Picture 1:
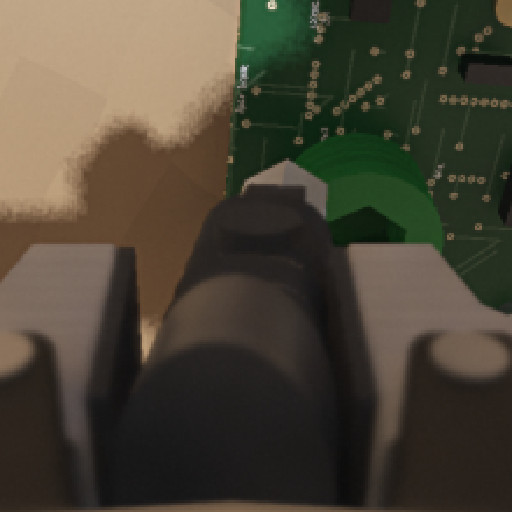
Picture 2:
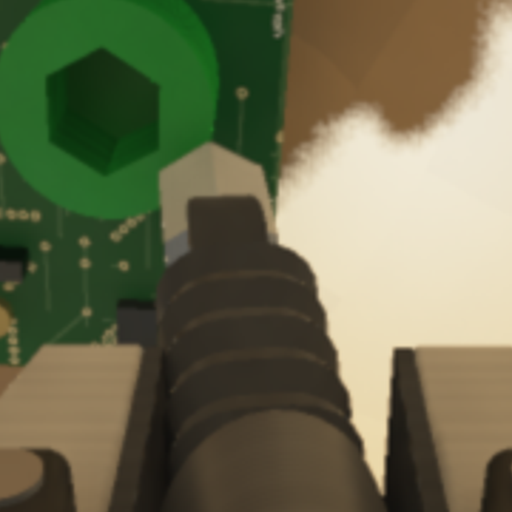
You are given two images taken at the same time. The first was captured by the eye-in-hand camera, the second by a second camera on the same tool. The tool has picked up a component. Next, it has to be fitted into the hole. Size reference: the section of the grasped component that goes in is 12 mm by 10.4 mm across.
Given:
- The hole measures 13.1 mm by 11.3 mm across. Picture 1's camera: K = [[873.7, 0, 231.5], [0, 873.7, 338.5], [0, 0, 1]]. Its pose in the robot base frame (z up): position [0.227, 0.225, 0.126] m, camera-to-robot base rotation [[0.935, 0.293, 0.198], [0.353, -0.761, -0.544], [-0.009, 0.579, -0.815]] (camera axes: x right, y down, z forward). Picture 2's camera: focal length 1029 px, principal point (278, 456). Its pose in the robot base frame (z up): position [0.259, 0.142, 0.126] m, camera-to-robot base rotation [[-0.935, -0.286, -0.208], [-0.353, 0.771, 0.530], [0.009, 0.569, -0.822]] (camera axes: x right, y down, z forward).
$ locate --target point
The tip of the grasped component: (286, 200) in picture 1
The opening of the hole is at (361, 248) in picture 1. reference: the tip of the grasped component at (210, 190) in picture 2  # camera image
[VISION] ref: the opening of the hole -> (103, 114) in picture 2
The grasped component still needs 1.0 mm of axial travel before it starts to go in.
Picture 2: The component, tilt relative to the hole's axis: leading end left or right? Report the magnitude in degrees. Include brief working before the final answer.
Leading end at (210, 190)
30 mm back along its center line: (237, 359)
If it were straight, that would be at (193, 323)
The difference has a component of 54.2 px right
At about 12.26 px/mm, that's 54.2 / 12.26 = 4.4 mm
Its tail end leans asin(4.4 / 30) = 8° that way, so its leading end points left
So: 8 degrees left
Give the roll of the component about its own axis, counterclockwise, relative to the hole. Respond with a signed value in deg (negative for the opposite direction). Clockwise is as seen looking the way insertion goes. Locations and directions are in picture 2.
5
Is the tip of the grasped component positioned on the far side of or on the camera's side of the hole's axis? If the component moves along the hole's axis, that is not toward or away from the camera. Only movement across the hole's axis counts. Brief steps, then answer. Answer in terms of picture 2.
Picture 2: leading end at (210, 190), hole at (103, 114)
Picture 1: leading end at (286, 200), hole at (361, 248)
Let g be the gap along the axis, d the offset away from picture 2's camera, and s the offset to the right in picture 2
s ≈ 12.4 mm
In picture 2 it looks 1.9 mm out along the axis: 0.32 g + 0.93 d - 0.17 s = 1.9
In picture 1 it looks -8.3 mm out along the axis: 0.51 g - 0.71 d - 0.48 s = -8.3
Solving: g = 0.9 mm, d = 4.0 mm
So: far side
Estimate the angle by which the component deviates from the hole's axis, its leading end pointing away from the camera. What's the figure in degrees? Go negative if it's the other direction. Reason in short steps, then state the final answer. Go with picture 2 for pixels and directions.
Leading end at (210, 190)
30 mm back along its center line: (237, 359)
If it were straight, that would be at (193, 323)
The difference has a component of 24.9 px away from the camera
At about 10.9 px/mm, that's 24.9 / 10.9 = 2.3 mm
Its tail end leans asin(2.3 / 30) = 4° that way, so its leading end points towards the camera
So: -4
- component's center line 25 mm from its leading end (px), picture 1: (269, 280)
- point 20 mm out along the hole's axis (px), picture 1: (380, 332)
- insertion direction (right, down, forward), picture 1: [0.01, -0.58, 0.82]
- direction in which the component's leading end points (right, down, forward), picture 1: [0.12, -0.47, 0.87]
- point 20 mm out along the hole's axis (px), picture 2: (72, 183)
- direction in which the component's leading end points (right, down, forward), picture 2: [-0.12, -0.66, 0.74]
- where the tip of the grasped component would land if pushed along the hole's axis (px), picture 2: (210, 186)
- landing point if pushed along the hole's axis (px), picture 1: (286, 197)
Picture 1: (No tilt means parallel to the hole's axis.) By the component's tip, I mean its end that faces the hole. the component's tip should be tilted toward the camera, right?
yes
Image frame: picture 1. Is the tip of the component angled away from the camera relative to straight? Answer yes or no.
yes
